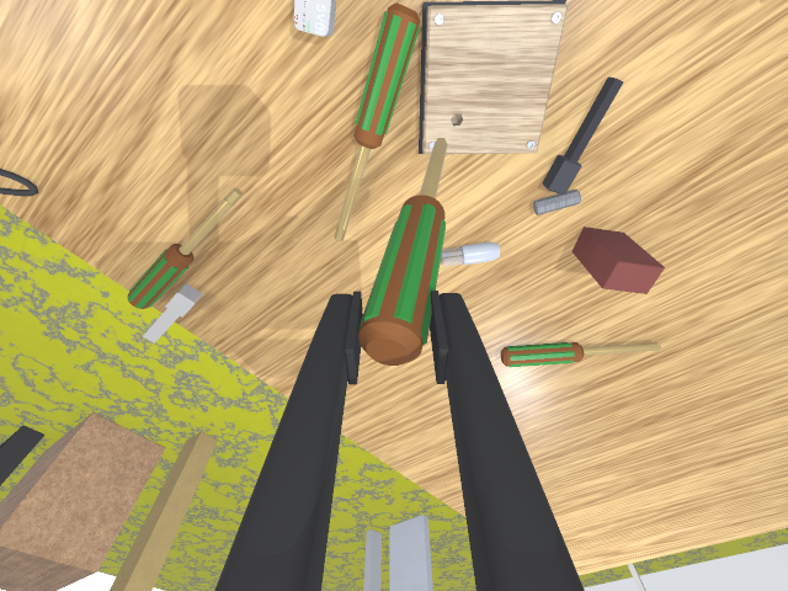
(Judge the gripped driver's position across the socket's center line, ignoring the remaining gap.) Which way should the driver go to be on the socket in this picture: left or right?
right

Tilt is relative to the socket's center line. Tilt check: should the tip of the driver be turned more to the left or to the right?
left

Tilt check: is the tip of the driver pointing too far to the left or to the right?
right

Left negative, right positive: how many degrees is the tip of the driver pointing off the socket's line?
11°

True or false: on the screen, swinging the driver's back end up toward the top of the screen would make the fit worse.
False

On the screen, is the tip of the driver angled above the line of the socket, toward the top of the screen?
Yes

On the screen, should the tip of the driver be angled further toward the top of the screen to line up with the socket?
No

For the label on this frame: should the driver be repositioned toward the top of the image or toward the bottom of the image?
Top

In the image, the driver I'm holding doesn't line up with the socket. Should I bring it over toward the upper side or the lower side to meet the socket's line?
upper

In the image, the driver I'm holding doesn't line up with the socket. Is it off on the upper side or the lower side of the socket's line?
lower
